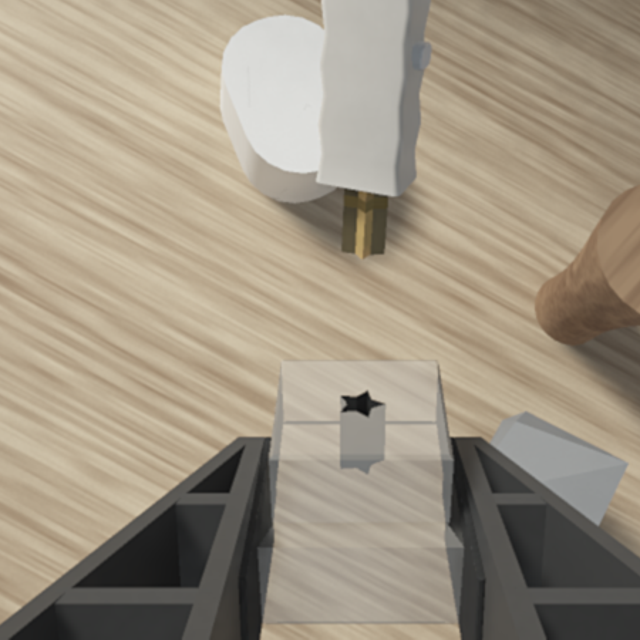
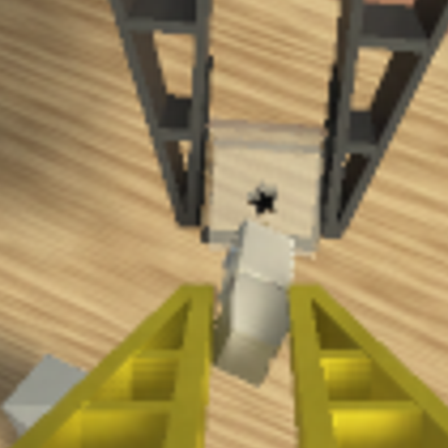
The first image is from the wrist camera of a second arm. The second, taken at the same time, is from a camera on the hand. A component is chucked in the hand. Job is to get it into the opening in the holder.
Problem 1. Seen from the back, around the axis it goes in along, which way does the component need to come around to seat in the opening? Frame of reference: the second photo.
Counterclockwise
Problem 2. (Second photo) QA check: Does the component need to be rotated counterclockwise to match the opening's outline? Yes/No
Yes
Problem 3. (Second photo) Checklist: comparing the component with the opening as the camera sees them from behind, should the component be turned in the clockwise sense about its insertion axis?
No
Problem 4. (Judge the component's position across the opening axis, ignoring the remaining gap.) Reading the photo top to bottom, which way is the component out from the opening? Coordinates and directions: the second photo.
Toward the bottom
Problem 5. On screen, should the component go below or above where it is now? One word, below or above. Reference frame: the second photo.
above
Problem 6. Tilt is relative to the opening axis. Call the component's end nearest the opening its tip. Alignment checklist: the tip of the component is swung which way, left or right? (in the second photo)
right
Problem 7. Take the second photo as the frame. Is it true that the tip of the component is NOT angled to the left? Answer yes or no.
yes
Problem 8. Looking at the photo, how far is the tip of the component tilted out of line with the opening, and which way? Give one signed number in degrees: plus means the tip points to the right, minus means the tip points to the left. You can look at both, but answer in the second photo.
3°
